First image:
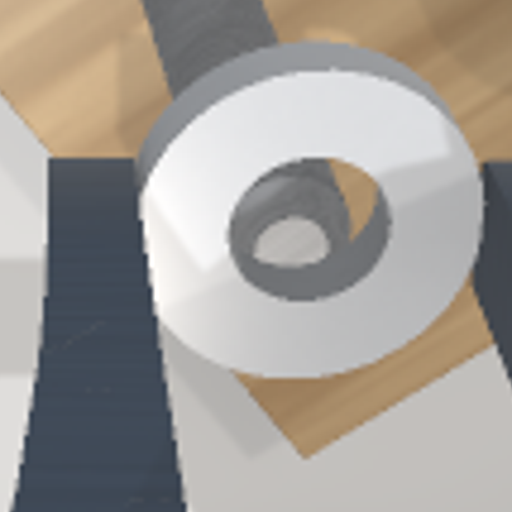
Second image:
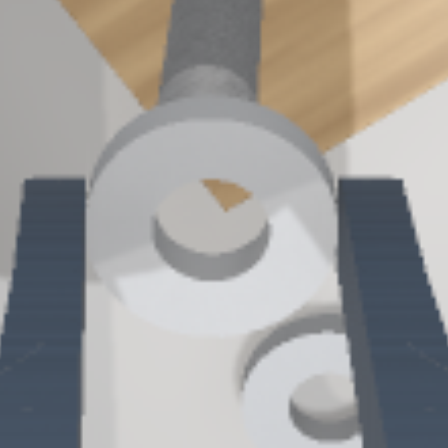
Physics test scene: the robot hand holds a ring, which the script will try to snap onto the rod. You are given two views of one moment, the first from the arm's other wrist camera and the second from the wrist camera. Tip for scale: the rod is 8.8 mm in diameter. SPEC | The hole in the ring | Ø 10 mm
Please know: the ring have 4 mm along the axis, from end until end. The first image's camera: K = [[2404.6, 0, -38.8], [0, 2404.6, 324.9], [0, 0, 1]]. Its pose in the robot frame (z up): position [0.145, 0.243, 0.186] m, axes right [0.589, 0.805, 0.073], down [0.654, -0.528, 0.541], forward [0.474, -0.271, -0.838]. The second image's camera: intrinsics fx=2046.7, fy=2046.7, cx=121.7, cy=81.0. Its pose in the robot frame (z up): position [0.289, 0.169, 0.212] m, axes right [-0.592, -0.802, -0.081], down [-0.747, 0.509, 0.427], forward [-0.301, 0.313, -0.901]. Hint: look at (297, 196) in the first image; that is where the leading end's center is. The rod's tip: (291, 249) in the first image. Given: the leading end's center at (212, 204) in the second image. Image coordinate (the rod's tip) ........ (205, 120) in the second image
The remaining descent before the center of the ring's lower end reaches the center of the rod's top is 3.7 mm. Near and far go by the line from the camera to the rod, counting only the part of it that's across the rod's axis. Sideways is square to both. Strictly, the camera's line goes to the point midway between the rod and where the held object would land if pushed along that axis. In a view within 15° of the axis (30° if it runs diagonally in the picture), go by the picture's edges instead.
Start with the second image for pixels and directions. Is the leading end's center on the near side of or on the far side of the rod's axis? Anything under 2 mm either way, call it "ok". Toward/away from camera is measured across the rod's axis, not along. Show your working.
The second image: leading end at (212, 204), rod at (205, 120)
The first image: leading end at (297, 196), rod at (291, 249)
Let g be the gap along the axis, d the offset away from the second image's camera, and s the offset to the right in the second image
s ≈ 1.2 mm
In the second image it looks 7.1 mm out along the axis: 0.45 g + 0.89 d - 0.01 s = 7.1
In the first image it looks -3.0 mm out along the axis: 0.55 g - 0.76 d - 0.35 s = -3.0
Solving: g = 3.7 mm, d = 6.1 mm
=> far side
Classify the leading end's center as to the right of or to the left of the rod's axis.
right
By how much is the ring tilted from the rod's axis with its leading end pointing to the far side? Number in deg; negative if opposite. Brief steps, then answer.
If it were straight, the ring would be seen about 29° from end-on
It's seen about 30° from end-on
Its tail end leans 30 - 29 = 1° to the far side, so its leading end points to the near side
=> -1
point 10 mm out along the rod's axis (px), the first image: (321, 333)
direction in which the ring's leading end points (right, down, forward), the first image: [-0.05, -0.52, 0.85]
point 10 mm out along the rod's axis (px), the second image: (200, 174)
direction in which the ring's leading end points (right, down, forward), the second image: [0.06, -0.45, 0.89]
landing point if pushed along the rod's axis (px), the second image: (213, 184)
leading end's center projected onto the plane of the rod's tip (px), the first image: (286, 167)
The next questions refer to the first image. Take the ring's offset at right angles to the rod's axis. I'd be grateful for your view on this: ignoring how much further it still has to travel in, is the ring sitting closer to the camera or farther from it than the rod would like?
closer
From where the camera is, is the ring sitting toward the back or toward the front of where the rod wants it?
front
